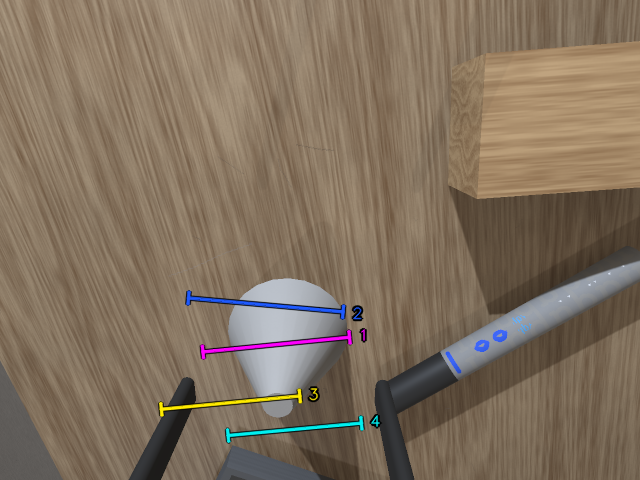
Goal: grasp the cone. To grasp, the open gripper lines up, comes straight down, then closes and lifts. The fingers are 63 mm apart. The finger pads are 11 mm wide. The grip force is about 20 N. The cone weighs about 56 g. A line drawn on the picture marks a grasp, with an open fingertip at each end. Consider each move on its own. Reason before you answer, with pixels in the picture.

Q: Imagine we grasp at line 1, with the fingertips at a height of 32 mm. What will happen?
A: Open fingertips: (202, 351) and (349, 337)
Way in: clear.
The fingers overlap it by 12 mm from their tips.
They meet a corner or a slope.
That's too steep for friction to hold.
Answer: It slips out as the fingers close.

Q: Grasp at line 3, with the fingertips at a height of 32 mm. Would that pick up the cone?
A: Open fingertips: (161, 409) and (299, 396)
Way in: a finger hits the cone at (299, 402).
Answer: No
